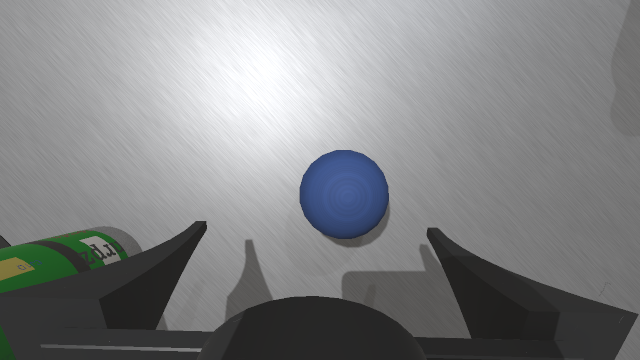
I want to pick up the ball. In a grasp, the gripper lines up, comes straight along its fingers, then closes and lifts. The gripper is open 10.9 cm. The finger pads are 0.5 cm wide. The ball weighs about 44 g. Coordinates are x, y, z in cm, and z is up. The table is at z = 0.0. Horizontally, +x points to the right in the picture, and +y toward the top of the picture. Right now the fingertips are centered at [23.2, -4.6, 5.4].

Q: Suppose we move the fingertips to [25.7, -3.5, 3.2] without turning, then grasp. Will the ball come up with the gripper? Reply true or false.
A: true

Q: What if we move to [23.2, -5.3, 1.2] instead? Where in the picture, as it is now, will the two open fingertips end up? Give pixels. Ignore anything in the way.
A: [231, 225] and [402, 230]
